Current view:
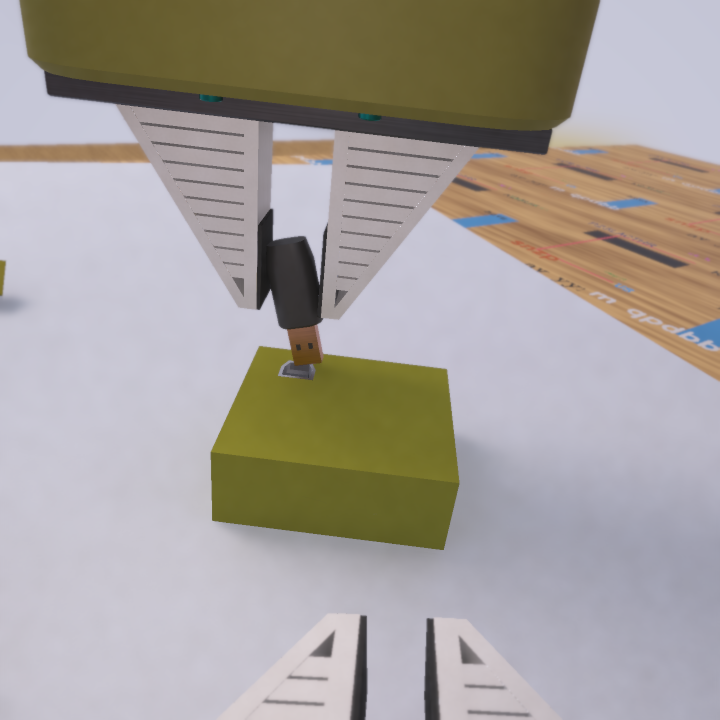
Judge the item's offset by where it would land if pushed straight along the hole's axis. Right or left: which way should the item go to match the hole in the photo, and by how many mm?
Left, 3 mm

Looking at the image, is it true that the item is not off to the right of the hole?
No

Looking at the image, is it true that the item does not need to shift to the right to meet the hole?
Yes

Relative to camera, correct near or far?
Near

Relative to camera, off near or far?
Far

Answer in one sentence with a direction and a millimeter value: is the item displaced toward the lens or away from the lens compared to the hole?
It is displaced 1 mm away from the lens.

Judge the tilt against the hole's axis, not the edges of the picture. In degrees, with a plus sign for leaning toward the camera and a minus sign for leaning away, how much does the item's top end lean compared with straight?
-8°

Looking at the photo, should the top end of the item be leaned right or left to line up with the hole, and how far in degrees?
Right, 14°

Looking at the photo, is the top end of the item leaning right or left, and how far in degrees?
Left, 14°
